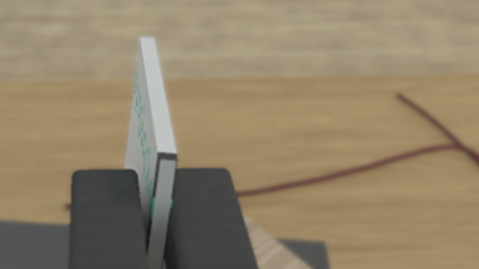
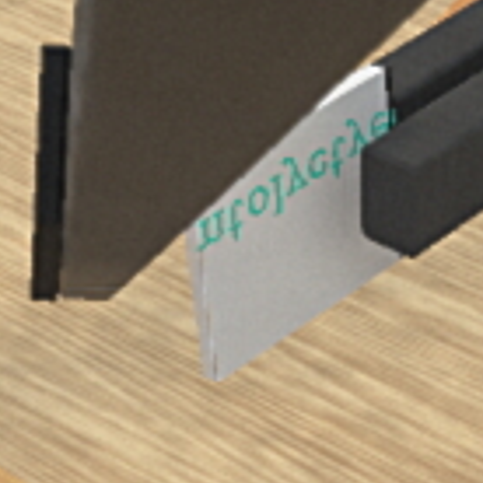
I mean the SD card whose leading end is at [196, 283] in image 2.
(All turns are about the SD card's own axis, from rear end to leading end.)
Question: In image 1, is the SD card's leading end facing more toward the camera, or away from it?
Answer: away
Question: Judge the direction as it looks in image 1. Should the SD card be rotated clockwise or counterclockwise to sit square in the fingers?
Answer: counterclockwise
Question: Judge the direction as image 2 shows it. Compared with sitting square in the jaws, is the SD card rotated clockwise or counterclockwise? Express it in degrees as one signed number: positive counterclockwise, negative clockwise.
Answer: 6
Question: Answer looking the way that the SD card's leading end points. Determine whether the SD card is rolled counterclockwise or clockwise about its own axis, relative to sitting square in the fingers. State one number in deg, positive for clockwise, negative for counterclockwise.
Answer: 6
